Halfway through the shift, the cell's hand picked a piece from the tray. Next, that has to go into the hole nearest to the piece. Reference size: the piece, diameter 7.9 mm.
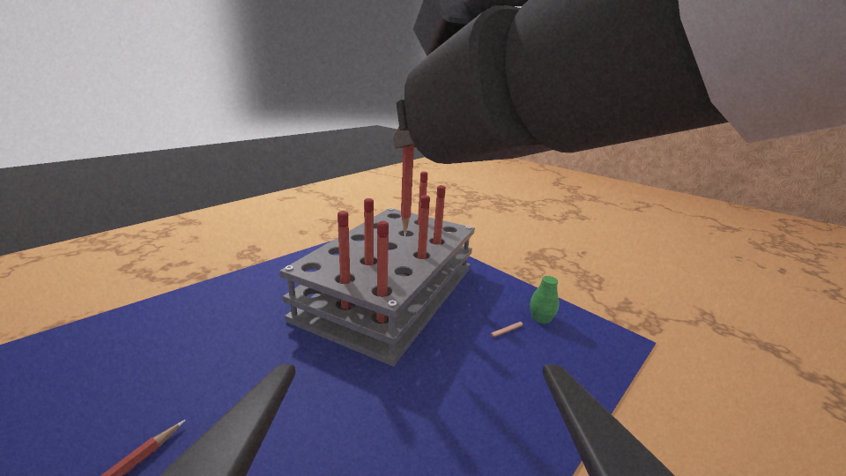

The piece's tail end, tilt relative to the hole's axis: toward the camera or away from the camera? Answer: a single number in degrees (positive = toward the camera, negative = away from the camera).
0

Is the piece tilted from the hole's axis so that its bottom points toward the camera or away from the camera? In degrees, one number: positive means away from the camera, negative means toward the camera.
0

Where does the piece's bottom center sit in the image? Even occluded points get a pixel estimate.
(404, 236)

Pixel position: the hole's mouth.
(403, 271)

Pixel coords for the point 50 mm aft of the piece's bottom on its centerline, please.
(407, 176)

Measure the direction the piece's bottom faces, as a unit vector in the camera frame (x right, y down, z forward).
[-0.06, 0.90, 0.42]

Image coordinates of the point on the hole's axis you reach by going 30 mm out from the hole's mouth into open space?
(405, 238)

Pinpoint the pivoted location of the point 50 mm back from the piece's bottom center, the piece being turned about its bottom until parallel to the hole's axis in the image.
(407, 176)

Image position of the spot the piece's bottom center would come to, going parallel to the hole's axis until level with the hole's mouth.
(403, 270)
